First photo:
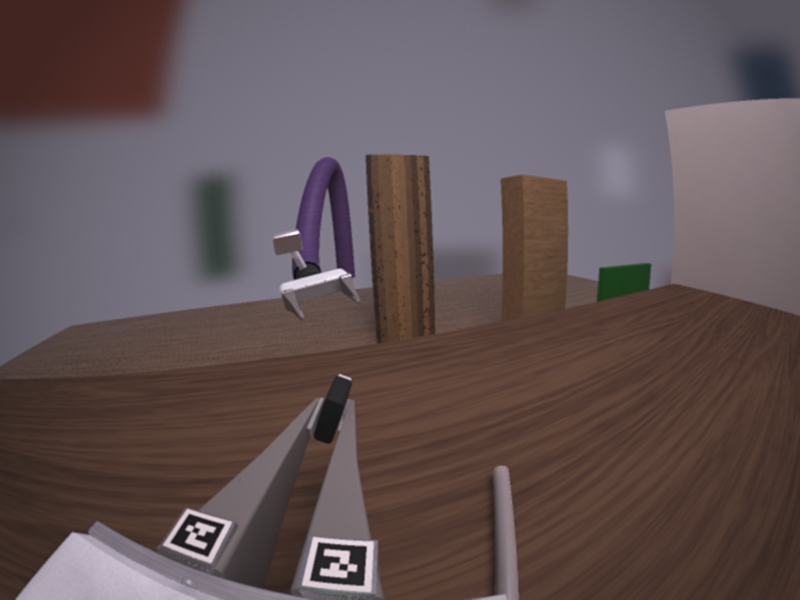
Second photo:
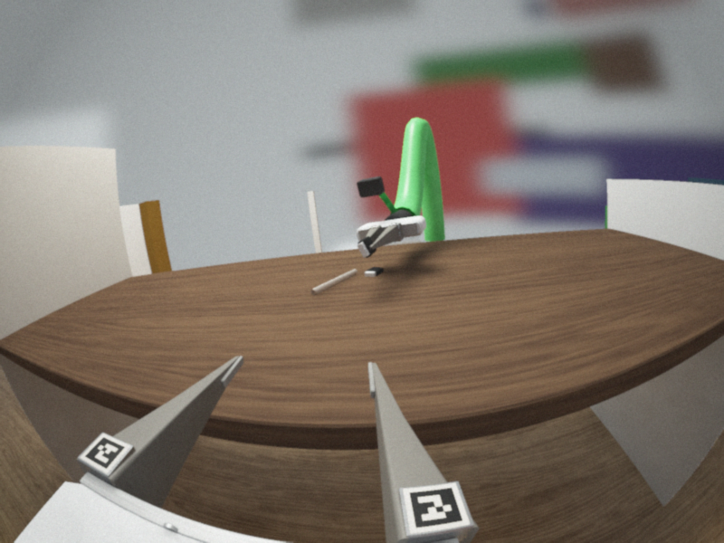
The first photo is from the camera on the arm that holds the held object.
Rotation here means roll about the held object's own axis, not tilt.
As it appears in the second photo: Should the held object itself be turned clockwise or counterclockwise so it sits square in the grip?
Clockwise
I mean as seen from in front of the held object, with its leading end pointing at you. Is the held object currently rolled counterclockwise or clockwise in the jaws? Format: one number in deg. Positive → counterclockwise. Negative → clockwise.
+20
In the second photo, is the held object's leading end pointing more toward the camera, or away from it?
Toward
